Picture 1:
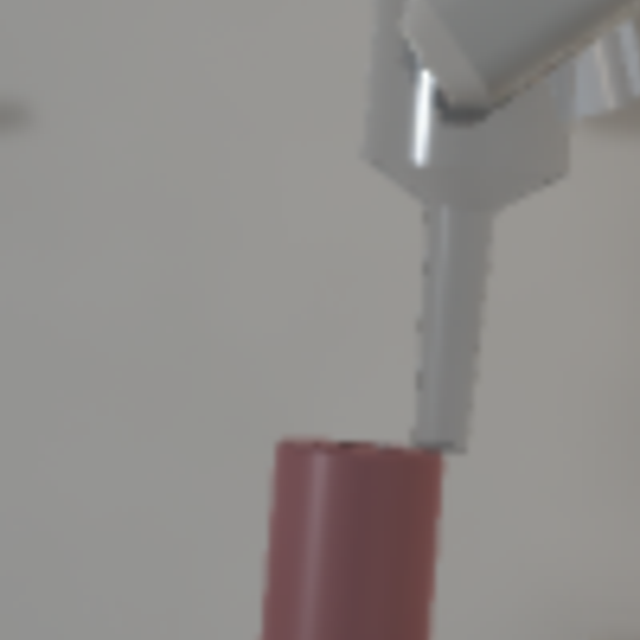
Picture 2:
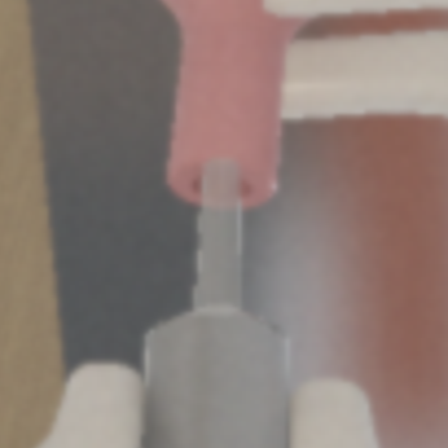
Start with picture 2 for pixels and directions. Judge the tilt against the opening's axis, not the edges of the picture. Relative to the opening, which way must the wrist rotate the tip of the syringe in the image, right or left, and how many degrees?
Right, 3.9 degrees

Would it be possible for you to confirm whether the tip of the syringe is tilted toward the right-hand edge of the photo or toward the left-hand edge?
It is tilted toward the left-hand edge.

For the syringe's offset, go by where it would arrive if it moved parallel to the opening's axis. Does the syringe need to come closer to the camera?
No.

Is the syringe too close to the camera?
Yes.

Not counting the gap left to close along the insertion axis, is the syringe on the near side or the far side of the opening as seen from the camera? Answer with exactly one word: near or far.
near
